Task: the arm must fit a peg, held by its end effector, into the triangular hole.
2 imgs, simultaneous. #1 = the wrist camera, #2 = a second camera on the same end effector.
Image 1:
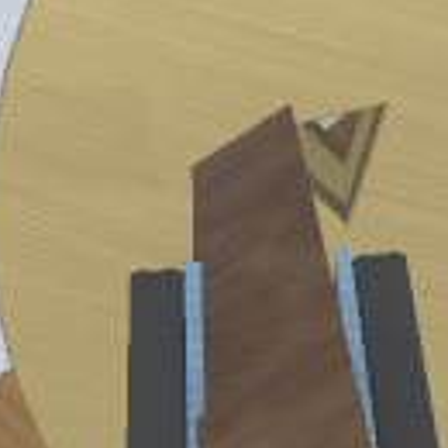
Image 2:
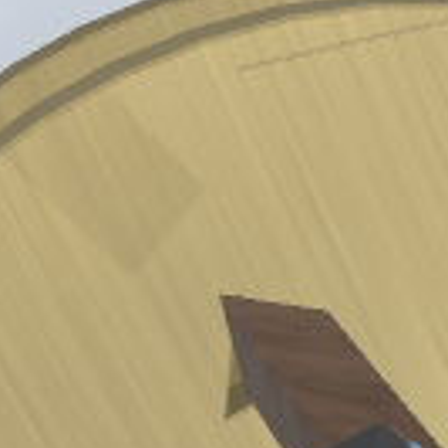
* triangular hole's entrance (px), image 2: (269, 359)
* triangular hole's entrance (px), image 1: (327, 156)
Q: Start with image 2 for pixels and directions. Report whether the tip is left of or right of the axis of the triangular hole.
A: left
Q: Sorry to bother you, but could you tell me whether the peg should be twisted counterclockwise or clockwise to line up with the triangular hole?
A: Clockwise
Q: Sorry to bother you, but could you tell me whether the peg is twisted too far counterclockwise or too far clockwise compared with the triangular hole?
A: Counterclockwise
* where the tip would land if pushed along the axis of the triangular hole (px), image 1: (263, 137)
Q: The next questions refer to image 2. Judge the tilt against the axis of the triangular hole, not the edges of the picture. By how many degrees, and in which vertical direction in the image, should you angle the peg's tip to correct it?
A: 5° down
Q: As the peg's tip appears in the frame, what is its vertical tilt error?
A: Tip tilted up
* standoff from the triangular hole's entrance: 5.9 mm
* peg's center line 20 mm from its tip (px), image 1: (276, 265)
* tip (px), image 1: (260, 160)
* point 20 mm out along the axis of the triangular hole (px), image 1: (327, 247)
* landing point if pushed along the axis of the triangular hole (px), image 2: (244, 306)
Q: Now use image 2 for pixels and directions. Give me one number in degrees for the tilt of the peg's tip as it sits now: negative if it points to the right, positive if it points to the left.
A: +2°
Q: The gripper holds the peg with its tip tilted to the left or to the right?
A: The tip is tilted to the left.
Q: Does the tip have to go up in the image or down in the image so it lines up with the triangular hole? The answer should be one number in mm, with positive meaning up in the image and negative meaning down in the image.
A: -5.0
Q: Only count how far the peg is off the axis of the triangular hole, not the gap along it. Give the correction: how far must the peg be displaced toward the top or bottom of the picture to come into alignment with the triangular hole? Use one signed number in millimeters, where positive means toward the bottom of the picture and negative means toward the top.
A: +5.0 mm
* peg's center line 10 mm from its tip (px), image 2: (308, 394)
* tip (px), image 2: (264, 332)
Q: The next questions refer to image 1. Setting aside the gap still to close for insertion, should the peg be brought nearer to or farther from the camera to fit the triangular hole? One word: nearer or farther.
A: farther
